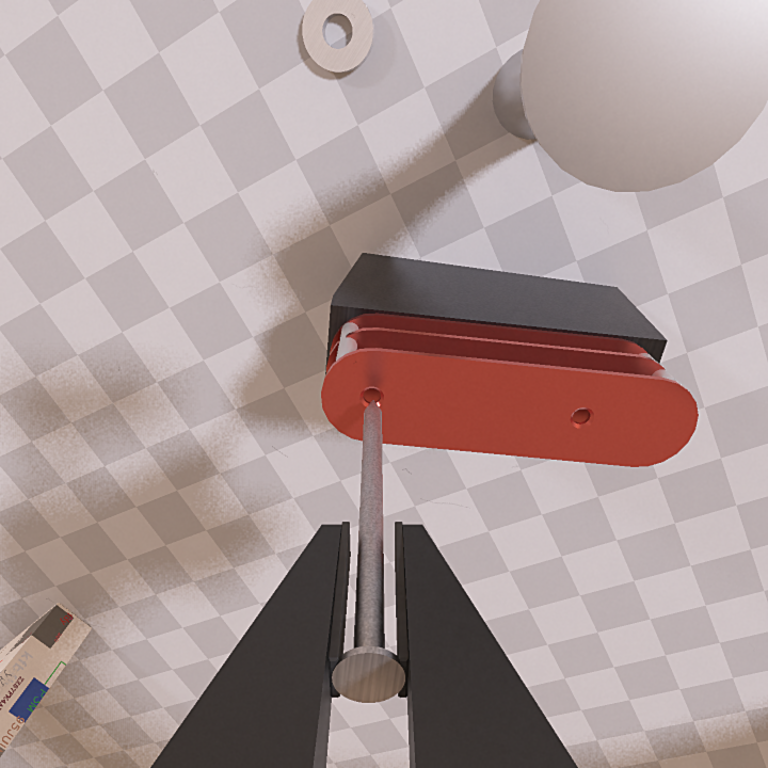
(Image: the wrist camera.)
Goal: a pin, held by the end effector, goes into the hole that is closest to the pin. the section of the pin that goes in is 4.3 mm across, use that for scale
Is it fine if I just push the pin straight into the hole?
Yes. It's lined up and straight, so push it straight in.

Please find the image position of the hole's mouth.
[371, 397]

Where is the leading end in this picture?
[373, 401]

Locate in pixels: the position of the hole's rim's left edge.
[362, 397]

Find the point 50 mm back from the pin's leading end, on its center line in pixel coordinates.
[371, 533]

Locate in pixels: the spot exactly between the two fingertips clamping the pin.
[372, 537]

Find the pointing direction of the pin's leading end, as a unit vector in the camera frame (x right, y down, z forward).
[-0.01, -0.43, 0.90]

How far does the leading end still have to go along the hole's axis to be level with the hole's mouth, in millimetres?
3.1 mm

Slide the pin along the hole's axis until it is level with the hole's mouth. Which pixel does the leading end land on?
[373, 395]

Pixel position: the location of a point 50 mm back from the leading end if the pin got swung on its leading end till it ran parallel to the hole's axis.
[368, 533]

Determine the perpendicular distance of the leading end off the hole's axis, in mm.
0.6 mm
